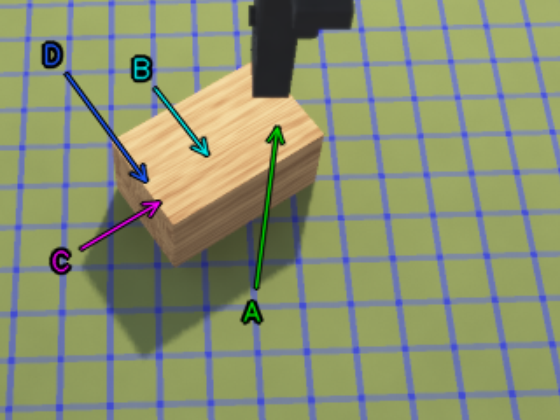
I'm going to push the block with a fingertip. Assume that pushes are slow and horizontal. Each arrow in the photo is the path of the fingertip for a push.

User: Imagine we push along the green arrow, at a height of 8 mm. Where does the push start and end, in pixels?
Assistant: From [256, 287] to [277, 128]

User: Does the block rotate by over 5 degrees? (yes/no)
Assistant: yes
